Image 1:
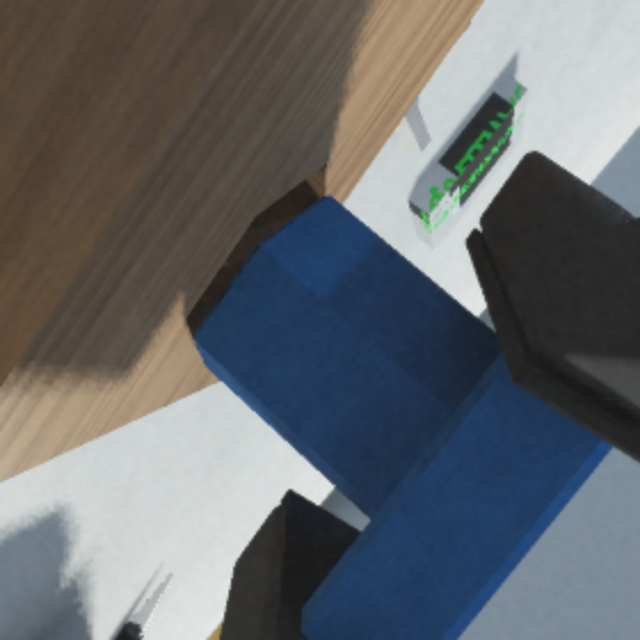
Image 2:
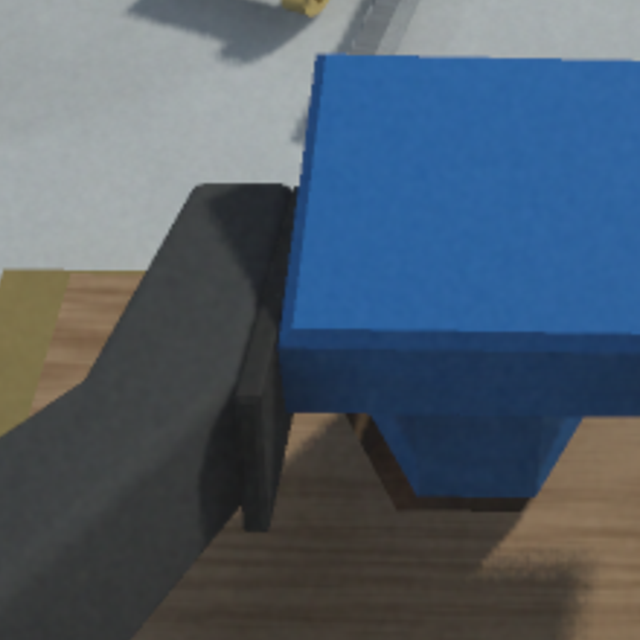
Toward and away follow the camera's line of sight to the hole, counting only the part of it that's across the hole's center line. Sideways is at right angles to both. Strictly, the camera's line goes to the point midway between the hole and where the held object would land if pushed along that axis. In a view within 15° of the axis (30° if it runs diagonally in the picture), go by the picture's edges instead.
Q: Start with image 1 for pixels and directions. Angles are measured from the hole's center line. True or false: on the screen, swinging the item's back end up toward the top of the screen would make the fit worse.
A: False

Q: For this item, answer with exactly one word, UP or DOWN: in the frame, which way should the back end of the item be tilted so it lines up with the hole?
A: UP

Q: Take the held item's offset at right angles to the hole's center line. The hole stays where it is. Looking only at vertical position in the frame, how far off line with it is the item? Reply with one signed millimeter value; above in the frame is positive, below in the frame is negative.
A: -1.4 mm

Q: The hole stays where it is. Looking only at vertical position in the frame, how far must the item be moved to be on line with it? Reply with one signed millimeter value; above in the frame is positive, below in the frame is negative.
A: +1.4 mm

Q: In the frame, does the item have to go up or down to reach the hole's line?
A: It has to go up in the frame.
